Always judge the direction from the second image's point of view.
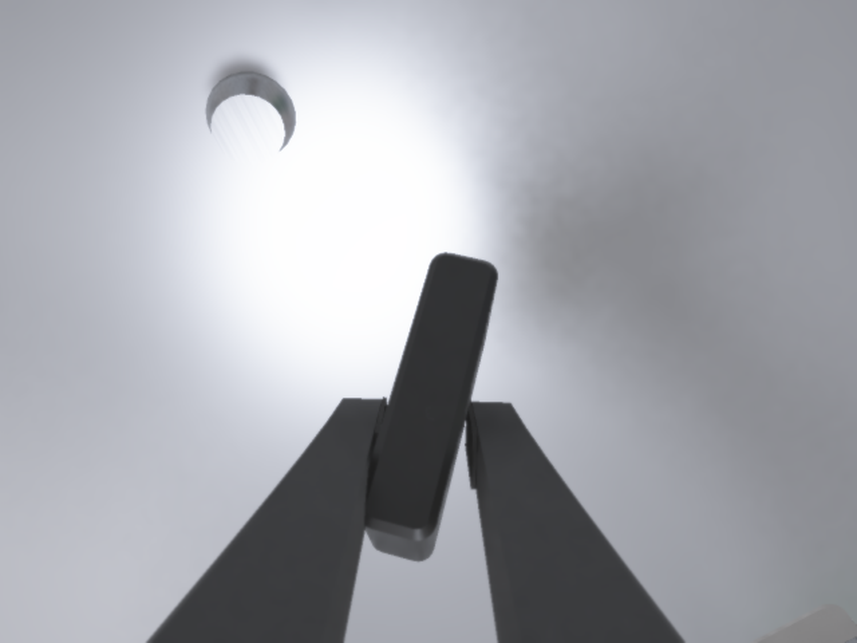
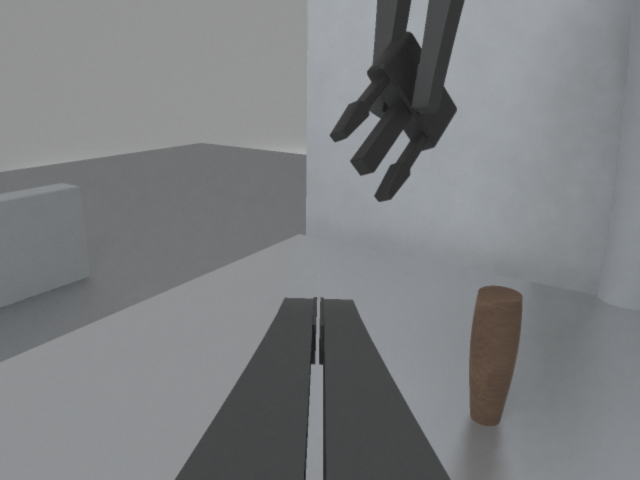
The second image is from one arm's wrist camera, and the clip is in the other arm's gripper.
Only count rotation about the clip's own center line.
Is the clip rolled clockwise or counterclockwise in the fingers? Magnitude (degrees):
Counterclockwise, 13.2°
